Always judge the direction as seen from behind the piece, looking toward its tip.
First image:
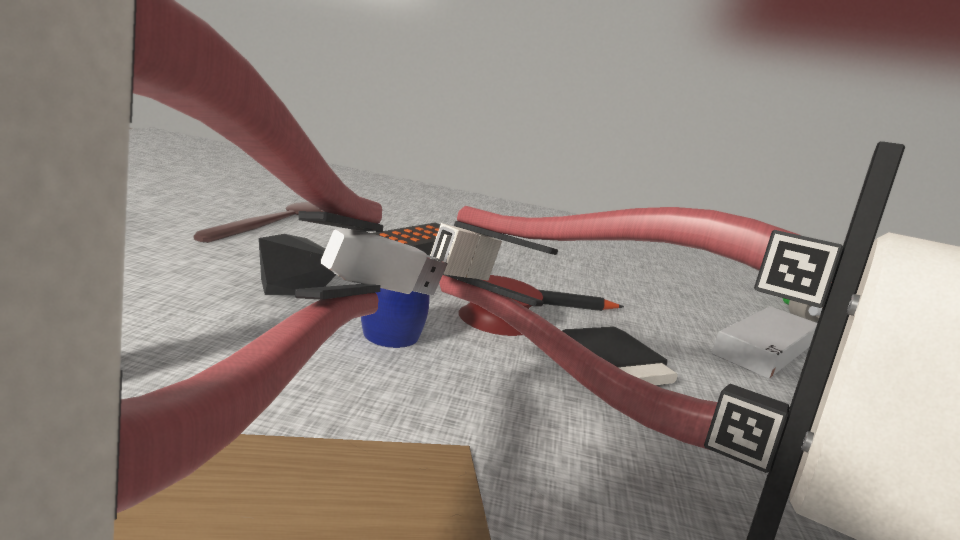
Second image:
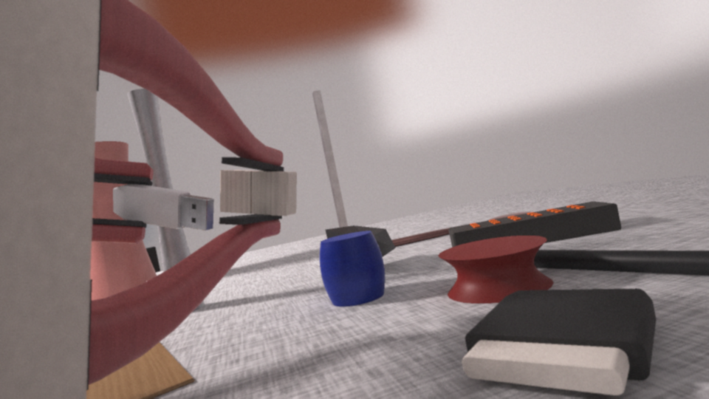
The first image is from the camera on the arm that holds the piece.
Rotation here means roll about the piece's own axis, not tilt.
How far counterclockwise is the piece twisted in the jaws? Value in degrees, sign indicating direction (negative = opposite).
-20.1

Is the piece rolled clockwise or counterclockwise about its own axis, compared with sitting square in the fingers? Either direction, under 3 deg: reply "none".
Clockwise
